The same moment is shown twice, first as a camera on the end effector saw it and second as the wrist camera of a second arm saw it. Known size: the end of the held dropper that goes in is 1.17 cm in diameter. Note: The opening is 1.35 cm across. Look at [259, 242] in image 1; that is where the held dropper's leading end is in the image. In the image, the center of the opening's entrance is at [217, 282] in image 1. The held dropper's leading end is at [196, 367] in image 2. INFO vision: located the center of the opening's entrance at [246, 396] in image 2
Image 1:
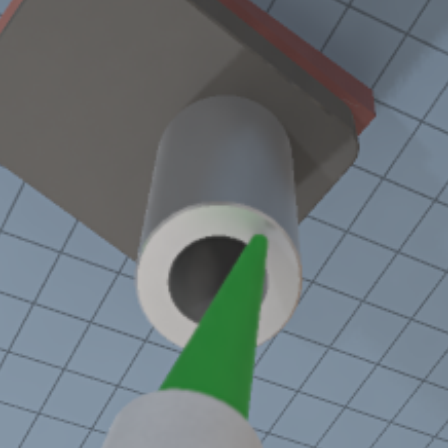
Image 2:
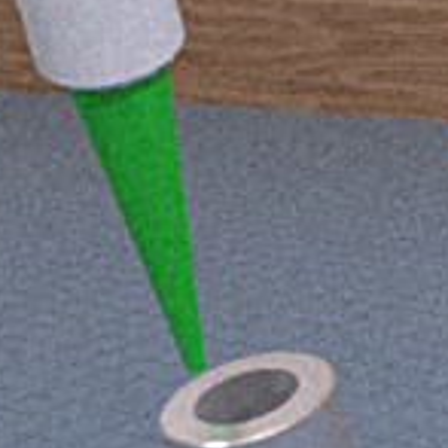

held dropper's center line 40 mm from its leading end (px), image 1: [194, 428]
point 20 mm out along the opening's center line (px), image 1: [214, 351]
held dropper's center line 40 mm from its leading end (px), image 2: [119, 83]
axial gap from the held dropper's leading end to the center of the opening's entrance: 2.4 mm
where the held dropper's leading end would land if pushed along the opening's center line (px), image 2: [202, 384]
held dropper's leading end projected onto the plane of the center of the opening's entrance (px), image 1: [259, 234]

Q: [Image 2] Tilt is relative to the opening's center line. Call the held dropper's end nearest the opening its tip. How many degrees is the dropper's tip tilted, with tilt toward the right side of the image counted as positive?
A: -3°

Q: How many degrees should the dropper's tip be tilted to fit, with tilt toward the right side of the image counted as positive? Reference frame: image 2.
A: 3°

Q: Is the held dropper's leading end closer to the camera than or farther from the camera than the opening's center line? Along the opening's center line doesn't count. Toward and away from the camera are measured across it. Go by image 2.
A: farther

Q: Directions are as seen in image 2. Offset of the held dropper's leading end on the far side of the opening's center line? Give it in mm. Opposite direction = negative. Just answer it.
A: 7.2

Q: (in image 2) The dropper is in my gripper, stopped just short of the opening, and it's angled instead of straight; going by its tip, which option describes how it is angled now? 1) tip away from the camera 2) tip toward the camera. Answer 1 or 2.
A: 1

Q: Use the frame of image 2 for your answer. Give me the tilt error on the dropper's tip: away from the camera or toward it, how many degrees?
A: Away from the camera, 12°

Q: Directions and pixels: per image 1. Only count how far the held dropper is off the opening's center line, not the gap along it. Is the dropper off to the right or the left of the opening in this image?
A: The right

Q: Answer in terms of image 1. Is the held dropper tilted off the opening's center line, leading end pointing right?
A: yes

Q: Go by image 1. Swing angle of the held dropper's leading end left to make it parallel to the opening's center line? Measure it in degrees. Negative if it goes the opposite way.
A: 10

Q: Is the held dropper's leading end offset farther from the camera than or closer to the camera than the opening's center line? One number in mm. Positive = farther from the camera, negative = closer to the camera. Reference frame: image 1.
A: -6.8
